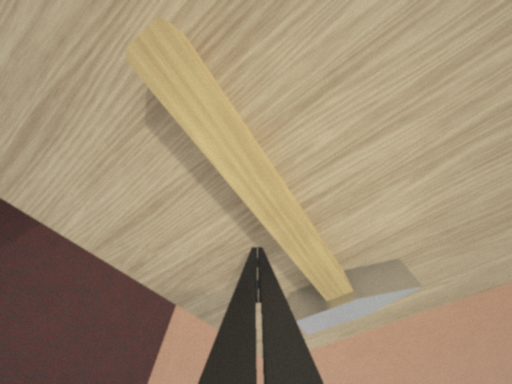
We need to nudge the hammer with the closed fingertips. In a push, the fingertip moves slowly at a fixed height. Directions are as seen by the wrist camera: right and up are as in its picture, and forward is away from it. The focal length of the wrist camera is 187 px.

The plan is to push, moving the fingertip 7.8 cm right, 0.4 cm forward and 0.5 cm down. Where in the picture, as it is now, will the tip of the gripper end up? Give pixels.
(351, 254)

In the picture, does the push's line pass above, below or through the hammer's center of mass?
Above it

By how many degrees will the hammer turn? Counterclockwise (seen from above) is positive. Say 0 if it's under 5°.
-42
